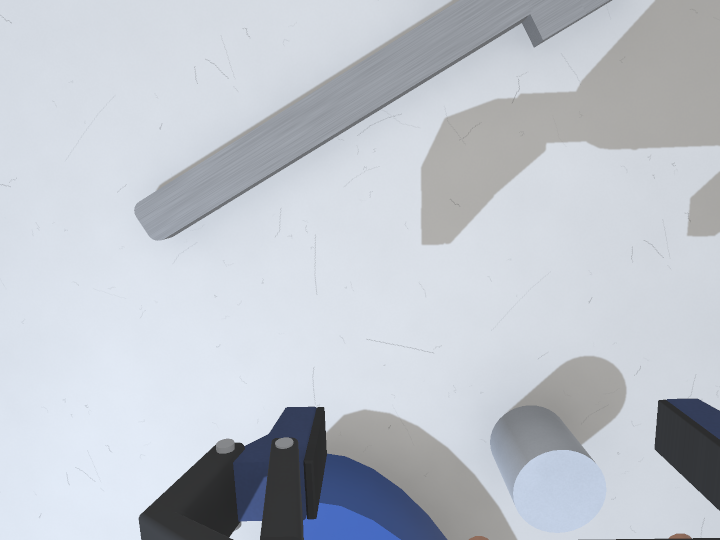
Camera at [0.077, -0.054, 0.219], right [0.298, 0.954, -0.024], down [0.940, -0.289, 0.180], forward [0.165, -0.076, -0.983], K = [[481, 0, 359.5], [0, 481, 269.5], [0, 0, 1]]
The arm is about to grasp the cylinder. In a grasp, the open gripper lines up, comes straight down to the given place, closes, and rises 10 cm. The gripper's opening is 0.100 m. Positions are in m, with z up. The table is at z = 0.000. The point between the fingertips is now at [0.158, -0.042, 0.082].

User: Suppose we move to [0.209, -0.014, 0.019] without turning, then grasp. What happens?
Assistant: It's held firmly, and lifts cleanly.

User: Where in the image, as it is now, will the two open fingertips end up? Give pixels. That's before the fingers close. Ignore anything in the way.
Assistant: [433, 443] and [659, 439]

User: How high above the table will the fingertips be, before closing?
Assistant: 0.019 m
